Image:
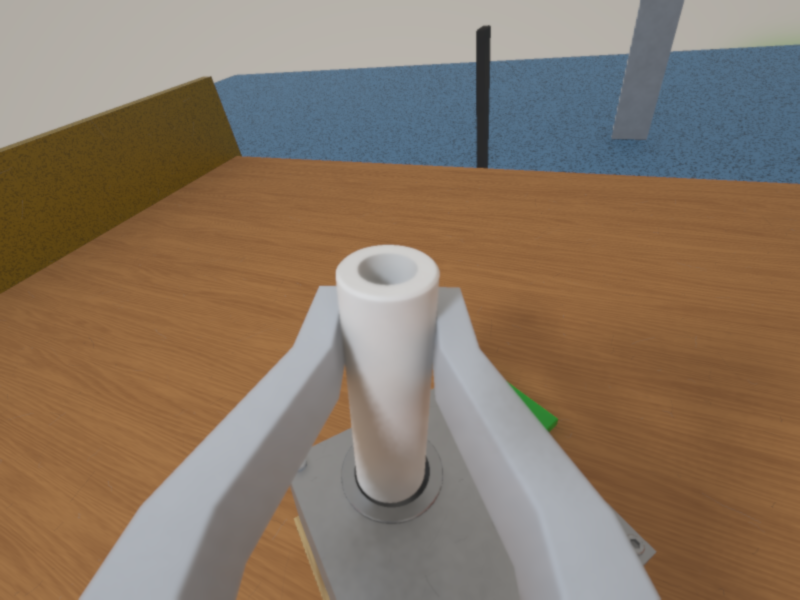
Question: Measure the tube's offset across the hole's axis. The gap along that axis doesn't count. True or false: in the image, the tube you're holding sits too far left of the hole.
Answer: True
